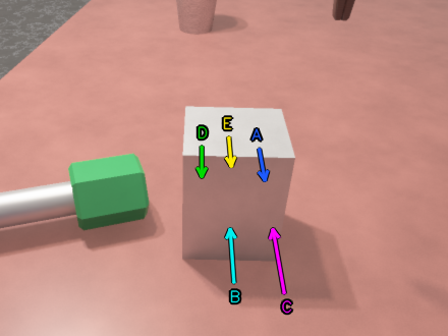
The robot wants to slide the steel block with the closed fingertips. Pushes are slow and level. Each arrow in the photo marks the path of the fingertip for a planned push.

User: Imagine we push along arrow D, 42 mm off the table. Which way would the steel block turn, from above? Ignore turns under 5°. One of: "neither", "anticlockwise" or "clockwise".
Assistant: anticlockwise

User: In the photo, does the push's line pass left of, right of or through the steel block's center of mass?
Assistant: Left of it

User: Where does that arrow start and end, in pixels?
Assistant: From [201, 146] to [201, 176]
